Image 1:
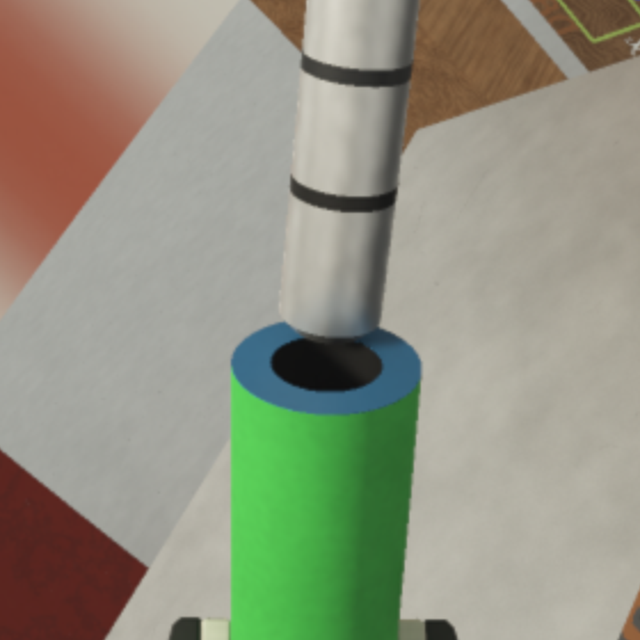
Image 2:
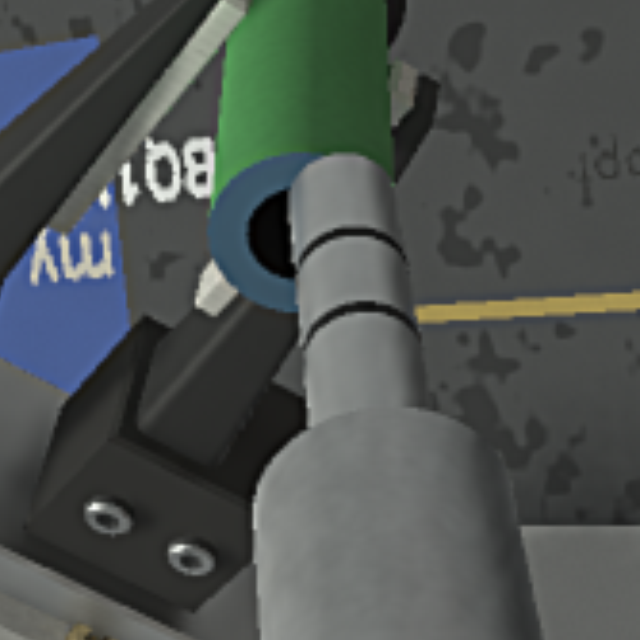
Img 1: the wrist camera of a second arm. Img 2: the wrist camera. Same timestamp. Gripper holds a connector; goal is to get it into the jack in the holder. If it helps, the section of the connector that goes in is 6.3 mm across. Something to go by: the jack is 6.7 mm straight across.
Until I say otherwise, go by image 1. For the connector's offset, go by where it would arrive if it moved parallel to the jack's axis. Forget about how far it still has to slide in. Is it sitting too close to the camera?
No

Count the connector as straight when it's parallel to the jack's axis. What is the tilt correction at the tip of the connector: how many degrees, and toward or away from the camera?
2° away from the camera

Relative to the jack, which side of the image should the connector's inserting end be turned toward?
Right

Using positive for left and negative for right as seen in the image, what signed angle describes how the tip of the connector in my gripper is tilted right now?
4°
